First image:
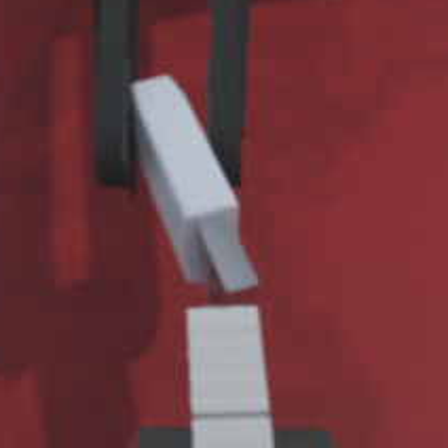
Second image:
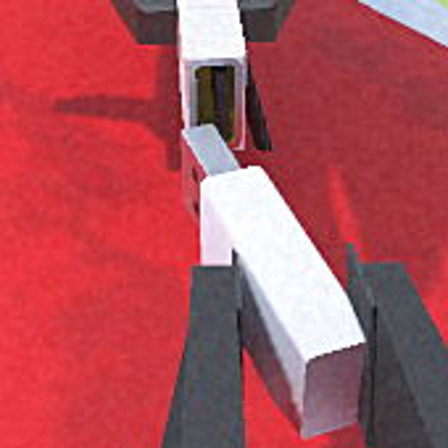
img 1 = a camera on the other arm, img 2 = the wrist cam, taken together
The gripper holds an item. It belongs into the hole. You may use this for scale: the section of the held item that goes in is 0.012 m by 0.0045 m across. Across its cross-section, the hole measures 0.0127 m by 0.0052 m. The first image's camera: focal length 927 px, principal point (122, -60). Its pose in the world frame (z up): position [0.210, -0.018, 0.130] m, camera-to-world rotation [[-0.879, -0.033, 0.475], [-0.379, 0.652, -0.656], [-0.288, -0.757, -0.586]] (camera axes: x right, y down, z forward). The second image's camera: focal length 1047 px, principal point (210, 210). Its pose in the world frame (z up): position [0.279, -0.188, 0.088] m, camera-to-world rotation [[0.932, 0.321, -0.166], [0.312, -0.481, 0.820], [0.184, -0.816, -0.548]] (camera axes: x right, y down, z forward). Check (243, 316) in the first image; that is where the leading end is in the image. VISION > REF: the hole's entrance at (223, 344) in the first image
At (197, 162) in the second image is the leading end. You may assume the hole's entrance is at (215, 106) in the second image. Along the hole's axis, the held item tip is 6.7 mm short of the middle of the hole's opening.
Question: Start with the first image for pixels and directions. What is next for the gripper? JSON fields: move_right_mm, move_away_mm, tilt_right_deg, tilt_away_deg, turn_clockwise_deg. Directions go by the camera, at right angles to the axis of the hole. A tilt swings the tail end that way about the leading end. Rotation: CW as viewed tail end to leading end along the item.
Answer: {"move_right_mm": -2.9, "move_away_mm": -4.4, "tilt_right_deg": 16, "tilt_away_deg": 0, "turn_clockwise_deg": 0}
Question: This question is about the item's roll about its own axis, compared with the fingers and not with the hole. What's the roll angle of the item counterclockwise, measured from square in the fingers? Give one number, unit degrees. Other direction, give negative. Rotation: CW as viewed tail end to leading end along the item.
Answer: -0.2
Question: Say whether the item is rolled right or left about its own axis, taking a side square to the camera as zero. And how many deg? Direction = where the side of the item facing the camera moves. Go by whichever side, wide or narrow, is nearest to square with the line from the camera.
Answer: Right, 13.5°
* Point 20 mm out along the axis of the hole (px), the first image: (213, 214)
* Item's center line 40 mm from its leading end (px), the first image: (155, 116)
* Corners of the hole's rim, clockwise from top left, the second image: (195, 66), (235, 64), (234, 143), (197, 145)
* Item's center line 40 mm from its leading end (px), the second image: (326, 379)
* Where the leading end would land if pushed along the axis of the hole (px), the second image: (194, 133)
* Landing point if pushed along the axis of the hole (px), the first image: (248, 363)
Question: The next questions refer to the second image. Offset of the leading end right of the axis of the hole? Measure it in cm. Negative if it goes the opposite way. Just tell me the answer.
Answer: -0.34
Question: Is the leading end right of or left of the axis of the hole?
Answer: Left
